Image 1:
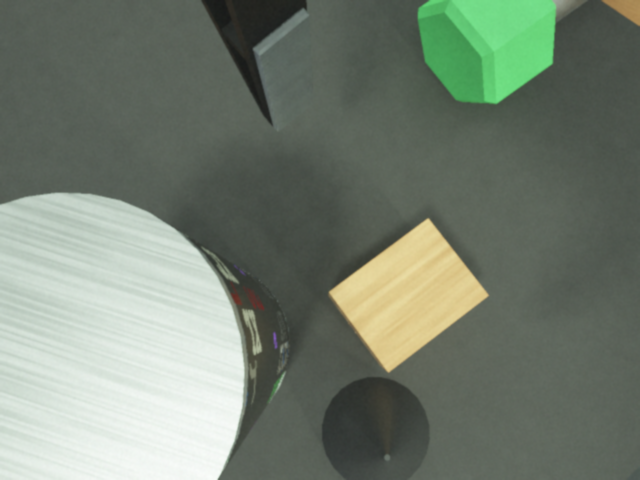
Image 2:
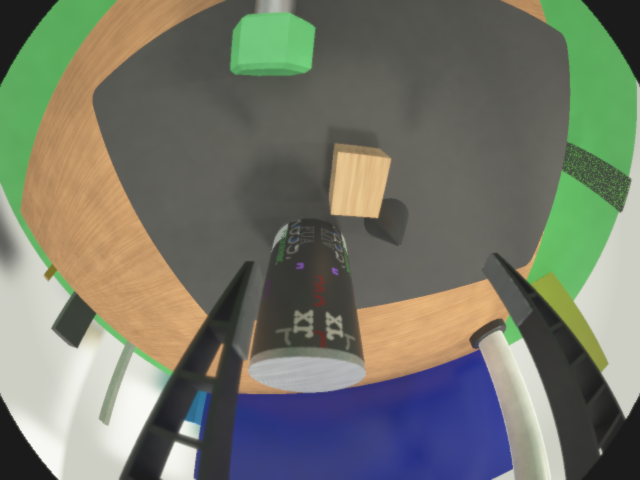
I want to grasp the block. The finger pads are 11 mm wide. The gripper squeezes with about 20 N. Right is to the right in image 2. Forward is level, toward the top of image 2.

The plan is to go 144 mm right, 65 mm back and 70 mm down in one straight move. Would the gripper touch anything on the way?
No.
